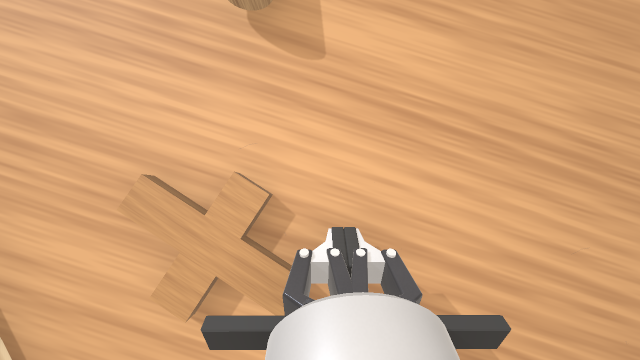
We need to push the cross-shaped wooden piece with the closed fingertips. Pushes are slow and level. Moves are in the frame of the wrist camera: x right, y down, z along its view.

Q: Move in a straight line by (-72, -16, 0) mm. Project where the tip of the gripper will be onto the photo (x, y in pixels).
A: (220, 211)

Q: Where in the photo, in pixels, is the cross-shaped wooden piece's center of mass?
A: (214, 243)

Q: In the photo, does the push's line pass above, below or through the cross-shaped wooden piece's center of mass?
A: Above it

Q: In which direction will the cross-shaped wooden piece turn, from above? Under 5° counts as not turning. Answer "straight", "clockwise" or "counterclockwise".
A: counterclockwise

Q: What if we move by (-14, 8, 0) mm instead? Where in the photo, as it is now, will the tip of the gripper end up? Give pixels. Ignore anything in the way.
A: (318, 252)

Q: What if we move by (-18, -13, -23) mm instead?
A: (311, 225)

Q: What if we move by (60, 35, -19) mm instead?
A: (463, 317)

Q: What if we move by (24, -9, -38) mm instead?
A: (407, 239)
